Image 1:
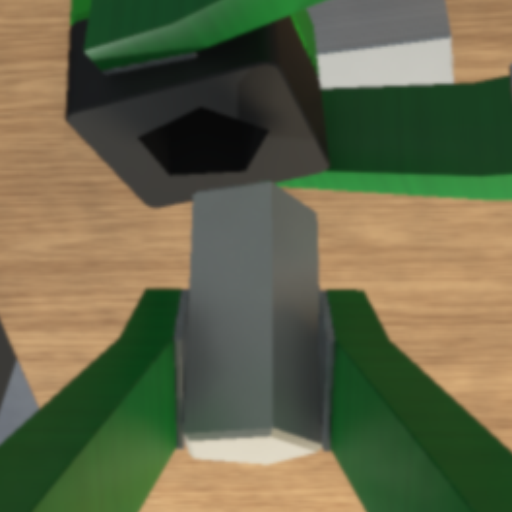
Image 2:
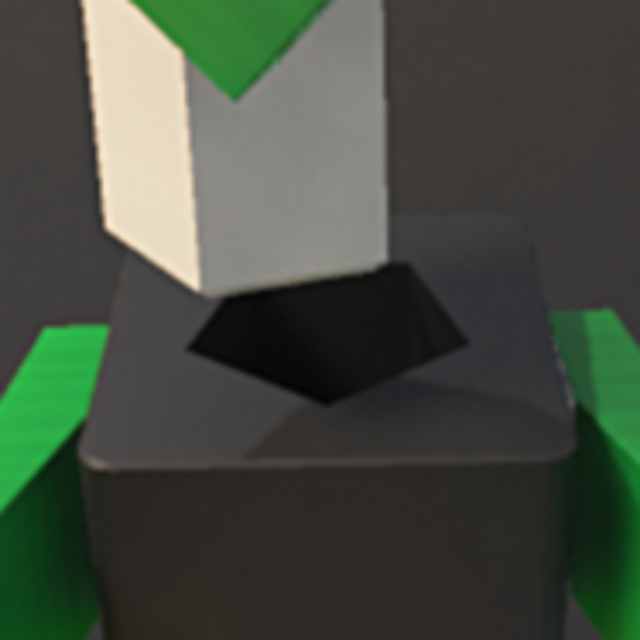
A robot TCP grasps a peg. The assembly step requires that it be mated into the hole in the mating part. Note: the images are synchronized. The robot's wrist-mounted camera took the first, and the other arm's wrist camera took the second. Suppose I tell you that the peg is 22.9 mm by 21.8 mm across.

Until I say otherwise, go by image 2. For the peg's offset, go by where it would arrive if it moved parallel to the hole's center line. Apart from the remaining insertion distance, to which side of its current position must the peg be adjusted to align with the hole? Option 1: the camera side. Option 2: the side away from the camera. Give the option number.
2
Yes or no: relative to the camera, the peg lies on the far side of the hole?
No
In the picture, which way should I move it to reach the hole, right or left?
right
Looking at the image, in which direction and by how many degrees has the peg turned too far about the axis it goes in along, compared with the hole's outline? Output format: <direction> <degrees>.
clockwise 18.5
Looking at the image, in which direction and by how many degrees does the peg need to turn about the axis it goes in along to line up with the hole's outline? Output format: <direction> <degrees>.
counterclockwise 18.5
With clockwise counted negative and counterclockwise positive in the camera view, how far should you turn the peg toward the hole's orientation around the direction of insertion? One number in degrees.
+18.5°
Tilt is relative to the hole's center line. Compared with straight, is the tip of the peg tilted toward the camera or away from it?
The tip is tilted 3.9° toward the camera.
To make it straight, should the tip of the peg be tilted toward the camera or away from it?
The tip should be tilted 3.9° away from the camera.
